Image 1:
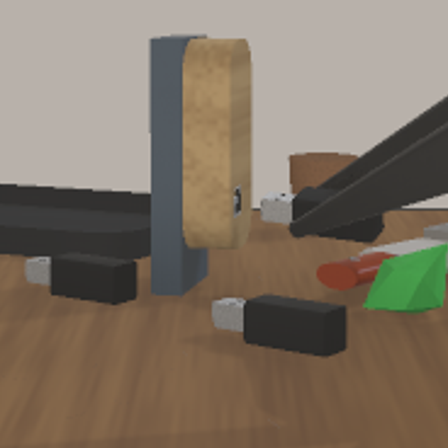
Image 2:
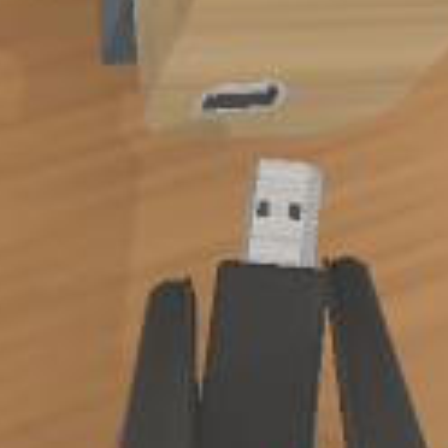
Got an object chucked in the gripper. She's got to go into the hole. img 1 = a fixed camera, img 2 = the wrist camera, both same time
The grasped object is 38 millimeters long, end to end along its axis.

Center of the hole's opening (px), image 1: [237, 200]
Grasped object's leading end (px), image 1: [265, 205]
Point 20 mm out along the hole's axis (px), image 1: [298, 203]
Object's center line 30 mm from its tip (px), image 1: [351, 216]
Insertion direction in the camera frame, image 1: [-0.97, 0.00, 0.24]
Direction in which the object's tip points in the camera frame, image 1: [-0.89, -0.05, 0.45]
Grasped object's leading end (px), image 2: [286, 168]
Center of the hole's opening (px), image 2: [241, 97]
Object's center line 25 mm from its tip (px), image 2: [260, 400]
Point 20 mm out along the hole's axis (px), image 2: [263, 273]
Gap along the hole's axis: 8.2 mm
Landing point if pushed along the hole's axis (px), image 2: [277, 100]
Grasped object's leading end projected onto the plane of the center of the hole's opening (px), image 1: [240, 204]
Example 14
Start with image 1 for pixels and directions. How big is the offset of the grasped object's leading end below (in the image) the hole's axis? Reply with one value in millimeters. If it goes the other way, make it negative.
+1.0
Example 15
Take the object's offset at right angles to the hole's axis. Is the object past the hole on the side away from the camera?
Yes
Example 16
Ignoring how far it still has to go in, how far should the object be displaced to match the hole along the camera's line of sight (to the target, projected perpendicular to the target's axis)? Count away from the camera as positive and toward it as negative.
-4.9 mm
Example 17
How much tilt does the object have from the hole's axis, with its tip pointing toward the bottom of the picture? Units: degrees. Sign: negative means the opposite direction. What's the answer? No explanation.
-5
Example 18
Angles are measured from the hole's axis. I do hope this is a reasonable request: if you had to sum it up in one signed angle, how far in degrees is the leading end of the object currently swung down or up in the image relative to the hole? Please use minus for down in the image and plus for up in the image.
+5°
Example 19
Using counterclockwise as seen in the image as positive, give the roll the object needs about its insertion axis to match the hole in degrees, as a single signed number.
-16
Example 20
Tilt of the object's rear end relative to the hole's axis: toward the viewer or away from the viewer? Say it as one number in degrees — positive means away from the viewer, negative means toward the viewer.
-13
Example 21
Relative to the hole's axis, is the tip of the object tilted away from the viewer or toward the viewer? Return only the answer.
Away
